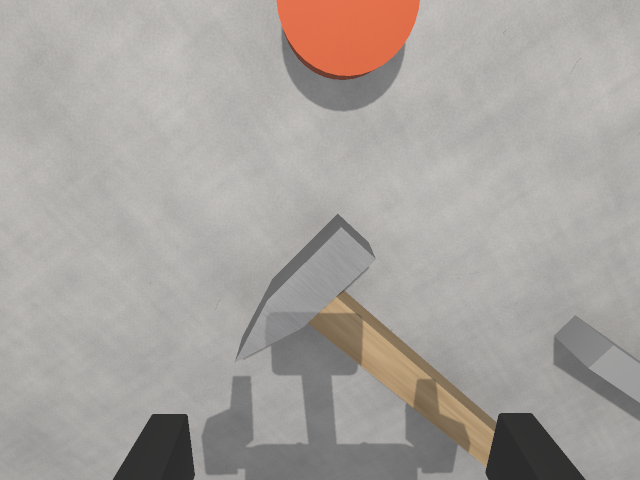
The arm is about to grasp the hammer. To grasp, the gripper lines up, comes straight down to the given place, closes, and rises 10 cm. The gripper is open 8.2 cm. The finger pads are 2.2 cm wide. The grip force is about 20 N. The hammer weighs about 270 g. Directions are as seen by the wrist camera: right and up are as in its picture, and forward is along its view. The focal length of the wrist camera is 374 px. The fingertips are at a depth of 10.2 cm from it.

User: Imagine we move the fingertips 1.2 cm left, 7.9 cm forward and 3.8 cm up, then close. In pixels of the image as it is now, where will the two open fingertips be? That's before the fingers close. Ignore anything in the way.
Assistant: (221, 276) and (391, 278)

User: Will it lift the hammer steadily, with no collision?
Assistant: Yes.

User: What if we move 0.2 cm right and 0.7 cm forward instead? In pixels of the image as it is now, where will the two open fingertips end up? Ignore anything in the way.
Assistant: (206, 432) and (486, 431)

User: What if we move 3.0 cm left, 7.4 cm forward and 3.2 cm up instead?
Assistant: (181, 290) and (356, 291)

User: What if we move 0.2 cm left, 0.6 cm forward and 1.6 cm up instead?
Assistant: (192, 379) and (476, 379)

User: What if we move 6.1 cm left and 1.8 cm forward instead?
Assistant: (20, 415) and (279, 414)

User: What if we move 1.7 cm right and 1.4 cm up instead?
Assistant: (254, 394) and (553, 393)

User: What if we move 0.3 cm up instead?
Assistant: (191, 432) and (491, 431)
